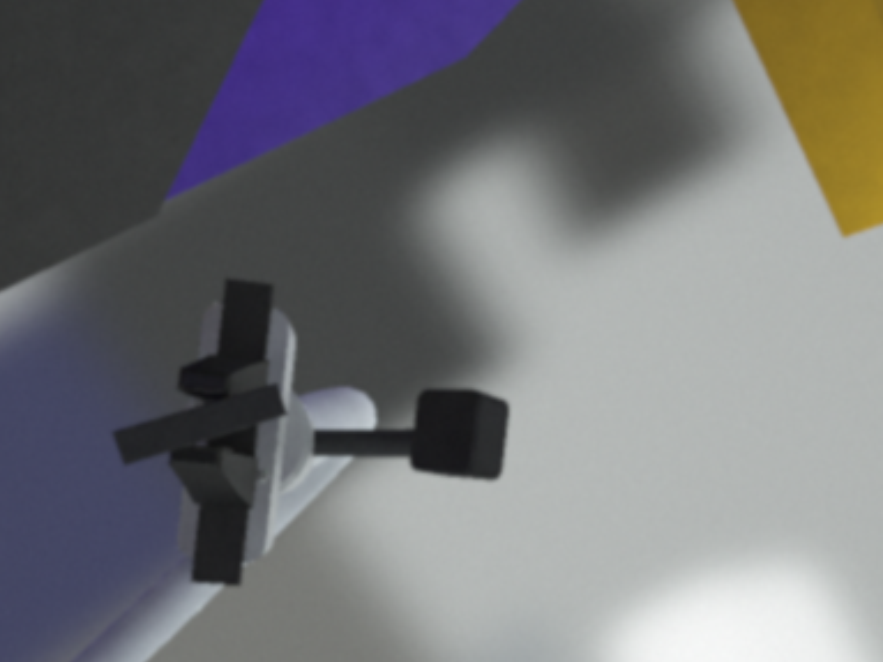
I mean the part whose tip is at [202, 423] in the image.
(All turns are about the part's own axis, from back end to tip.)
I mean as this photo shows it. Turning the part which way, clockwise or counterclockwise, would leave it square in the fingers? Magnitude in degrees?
Clockwise, 24.7°

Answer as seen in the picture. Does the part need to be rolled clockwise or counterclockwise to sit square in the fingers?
Clockwise

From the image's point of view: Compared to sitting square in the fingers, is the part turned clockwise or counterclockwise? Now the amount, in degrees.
Counterclockwise, 24.7°
